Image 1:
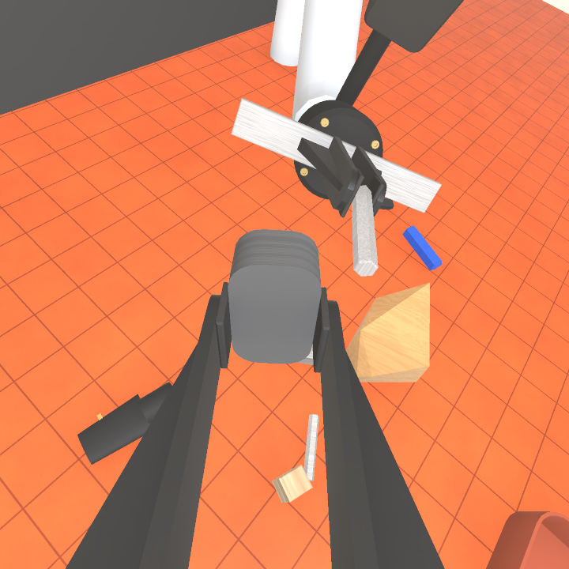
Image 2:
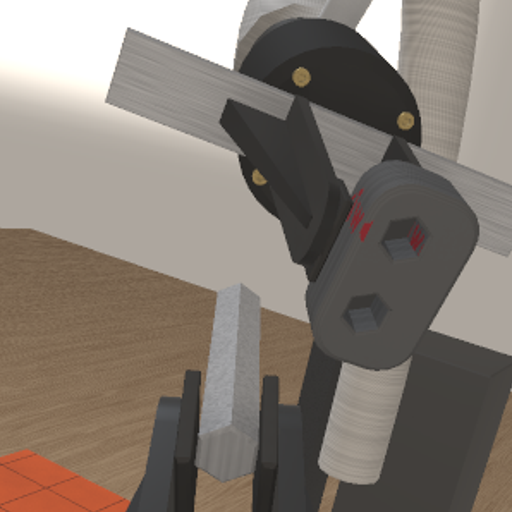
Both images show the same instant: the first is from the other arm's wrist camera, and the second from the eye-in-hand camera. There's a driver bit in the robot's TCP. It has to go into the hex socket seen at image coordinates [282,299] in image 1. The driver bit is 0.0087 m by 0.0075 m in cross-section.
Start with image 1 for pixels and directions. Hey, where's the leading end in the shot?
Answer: [365, 269]

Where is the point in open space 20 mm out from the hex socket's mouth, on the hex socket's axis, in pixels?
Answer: [283, 260]

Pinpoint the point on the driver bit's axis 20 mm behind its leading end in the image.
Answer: [363, 234]

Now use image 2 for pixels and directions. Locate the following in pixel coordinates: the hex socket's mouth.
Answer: [366, 315]

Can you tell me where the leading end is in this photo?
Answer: [237, 304]

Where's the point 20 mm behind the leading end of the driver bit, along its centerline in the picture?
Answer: [234, 352]

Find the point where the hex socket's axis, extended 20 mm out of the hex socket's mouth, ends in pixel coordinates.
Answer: [384, 366]

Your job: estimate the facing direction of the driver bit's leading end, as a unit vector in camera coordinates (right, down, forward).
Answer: [0.00, -0.45, 0.89]

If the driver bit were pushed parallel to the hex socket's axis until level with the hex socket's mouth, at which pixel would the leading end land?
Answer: [234, 266]

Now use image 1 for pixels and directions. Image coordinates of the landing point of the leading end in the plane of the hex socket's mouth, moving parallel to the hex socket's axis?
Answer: [372, 302]

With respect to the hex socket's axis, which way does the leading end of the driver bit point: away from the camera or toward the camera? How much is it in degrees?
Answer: 2° away

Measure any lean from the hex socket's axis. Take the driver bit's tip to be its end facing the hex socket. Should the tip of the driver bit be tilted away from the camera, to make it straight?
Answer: No

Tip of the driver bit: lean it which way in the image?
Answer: Right

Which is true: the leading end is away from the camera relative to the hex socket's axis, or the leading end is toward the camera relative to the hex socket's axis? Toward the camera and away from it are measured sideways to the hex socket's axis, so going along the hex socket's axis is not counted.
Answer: Away

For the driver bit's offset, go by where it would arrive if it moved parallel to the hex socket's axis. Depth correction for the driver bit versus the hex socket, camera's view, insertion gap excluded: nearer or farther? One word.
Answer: nearer

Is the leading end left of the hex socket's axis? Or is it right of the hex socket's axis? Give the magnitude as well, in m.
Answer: 0.0289 m right

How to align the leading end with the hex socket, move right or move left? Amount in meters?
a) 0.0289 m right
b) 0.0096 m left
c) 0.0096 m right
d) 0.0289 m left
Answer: d

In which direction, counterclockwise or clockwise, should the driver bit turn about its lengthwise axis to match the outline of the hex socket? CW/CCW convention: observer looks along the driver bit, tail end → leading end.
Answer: Clockwise

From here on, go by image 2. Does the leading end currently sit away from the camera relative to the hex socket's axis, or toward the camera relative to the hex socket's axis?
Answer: Toward

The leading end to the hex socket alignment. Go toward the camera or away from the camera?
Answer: Away

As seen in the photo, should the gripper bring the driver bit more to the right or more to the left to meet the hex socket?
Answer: It should bring it more to the right.

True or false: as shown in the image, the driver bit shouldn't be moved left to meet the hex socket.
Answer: True
